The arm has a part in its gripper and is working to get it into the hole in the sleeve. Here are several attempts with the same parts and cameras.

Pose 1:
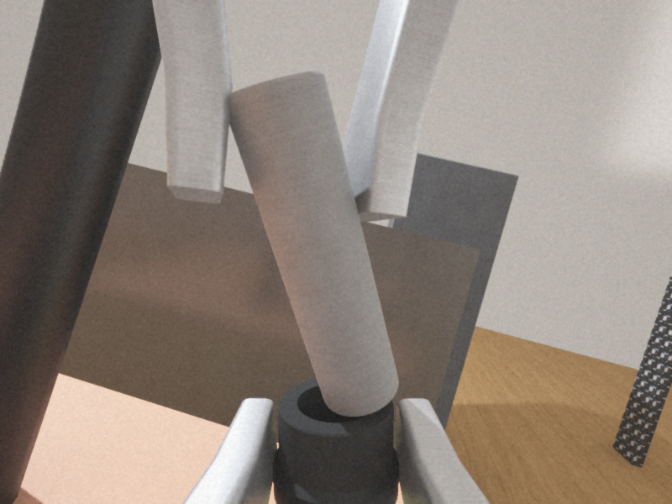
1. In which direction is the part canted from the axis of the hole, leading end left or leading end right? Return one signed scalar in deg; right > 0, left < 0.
14
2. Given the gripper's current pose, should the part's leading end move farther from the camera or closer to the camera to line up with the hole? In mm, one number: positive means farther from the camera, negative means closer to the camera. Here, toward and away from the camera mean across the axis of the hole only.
0
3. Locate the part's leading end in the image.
(360, 385)
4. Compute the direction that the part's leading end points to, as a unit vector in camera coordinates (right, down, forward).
[0.25, 0.90, 0.35]

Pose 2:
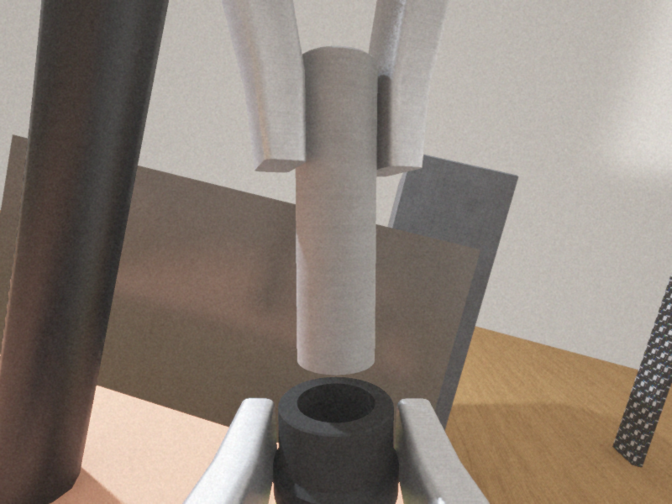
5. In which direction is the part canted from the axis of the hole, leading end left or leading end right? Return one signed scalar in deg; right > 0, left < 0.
0
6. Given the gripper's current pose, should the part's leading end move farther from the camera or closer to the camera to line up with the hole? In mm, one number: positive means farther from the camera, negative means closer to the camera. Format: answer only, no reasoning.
0
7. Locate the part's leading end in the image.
(335, 358)
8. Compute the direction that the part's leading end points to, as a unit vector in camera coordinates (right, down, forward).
[0.00, 1.00, 0.09]

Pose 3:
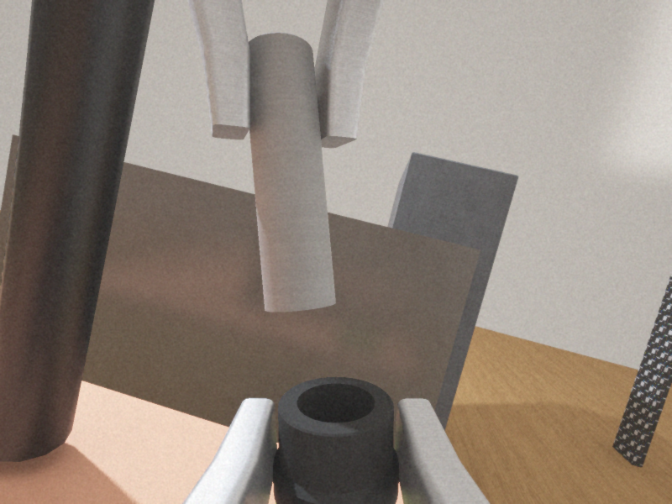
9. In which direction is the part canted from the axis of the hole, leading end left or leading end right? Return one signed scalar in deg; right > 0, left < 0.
5
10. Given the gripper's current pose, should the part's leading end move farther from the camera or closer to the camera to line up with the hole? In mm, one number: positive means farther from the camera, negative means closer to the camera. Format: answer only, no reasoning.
-10
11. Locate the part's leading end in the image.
(300, 306)
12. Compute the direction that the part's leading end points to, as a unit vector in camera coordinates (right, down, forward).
[0.09, 1.00, -0.02]

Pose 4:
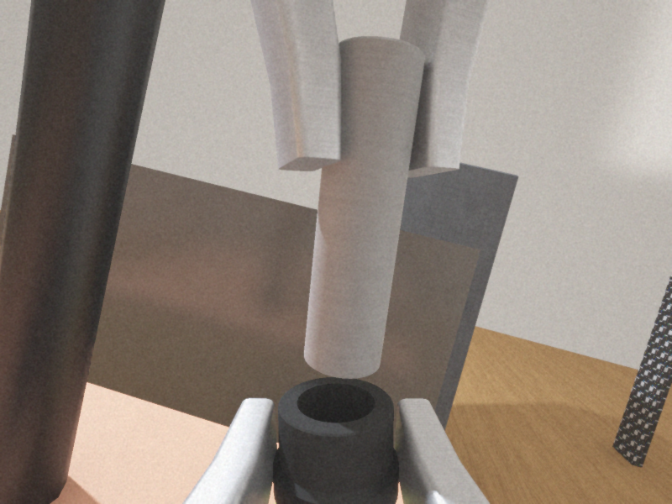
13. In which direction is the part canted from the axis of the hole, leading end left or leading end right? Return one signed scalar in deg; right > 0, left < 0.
-6
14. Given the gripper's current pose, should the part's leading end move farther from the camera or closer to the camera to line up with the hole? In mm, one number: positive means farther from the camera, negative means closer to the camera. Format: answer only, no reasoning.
-1
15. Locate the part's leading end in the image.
(342, 357)
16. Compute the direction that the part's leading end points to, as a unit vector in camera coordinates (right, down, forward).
[-0.11, 0.97, 0.22]

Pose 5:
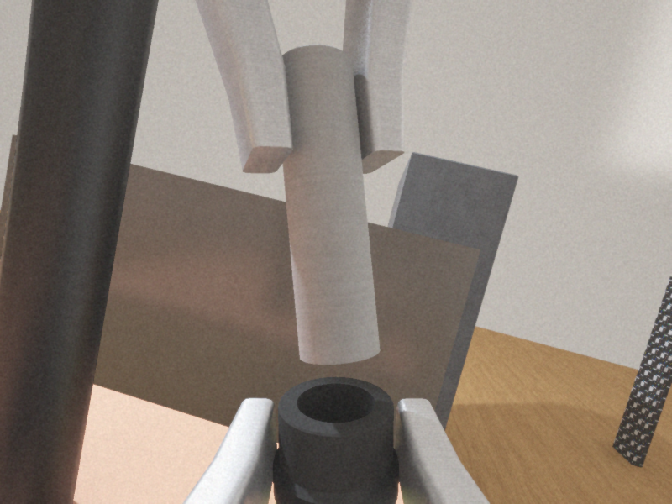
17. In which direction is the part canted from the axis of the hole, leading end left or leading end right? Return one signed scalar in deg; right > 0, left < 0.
5
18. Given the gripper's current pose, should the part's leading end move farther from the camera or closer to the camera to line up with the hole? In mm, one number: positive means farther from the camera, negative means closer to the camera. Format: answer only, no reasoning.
3
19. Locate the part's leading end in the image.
(339, 352)
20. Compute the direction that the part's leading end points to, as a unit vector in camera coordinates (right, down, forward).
[0.09, 1.00, -0.03]

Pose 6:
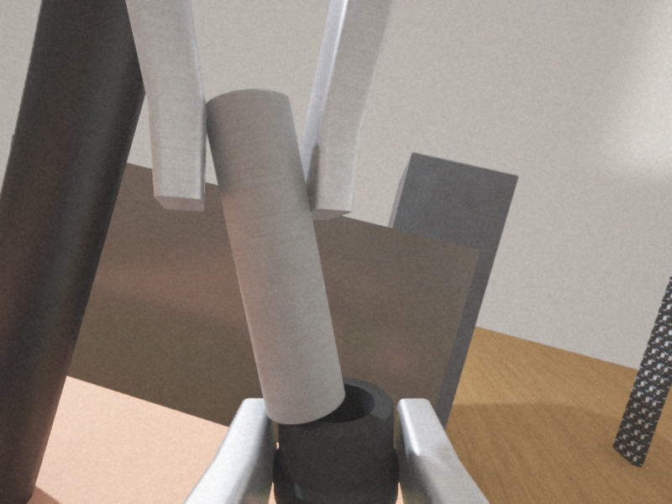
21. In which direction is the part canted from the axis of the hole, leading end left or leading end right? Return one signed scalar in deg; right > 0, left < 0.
10
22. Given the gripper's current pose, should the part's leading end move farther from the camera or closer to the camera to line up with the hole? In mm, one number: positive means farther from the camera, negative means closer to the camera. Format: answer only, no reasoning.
3
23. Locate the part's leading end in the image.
(306, 400)
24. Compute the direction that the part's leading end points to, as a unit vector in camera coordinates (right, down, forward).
[0.18, 0.98, 0.11]

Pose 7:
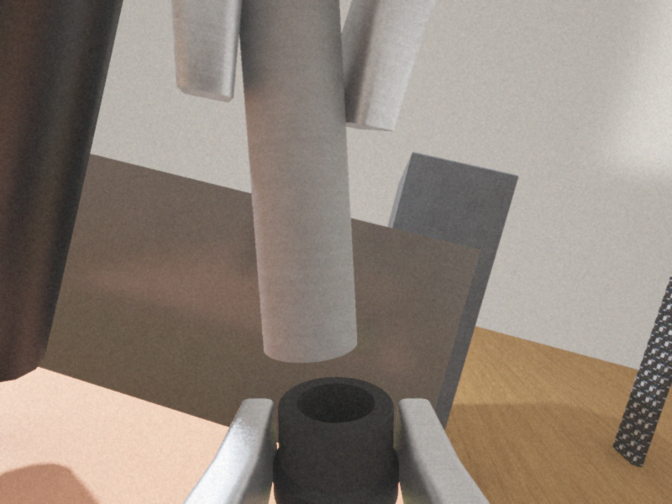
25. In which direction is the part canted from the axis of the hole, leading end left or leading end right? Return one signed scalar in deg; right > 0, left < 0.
3
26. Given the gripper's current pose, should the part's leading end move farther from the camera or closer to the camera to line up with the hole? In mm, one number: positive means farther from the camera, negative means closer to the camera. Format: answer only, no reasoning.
14
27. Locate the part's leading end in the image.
(310, 344)
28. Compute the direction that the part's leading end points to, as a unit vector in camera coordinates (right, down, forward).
[0.06, 0.99, 0.10]

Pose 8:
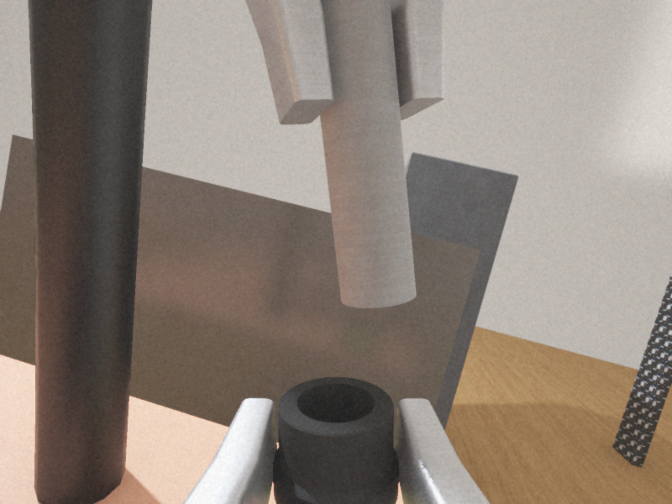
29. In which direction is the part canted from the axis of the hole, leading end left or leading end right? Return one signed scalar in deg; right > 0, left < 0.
6
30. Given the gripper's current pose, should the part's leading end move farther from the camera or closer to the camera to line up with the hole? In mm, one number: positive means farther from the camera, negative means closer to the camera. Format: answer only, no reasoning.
-6
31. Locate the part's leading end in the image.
(378, 297)
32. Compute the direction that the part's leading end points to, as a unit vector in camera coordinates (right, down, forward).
[0.11, 0.99, 0.12]
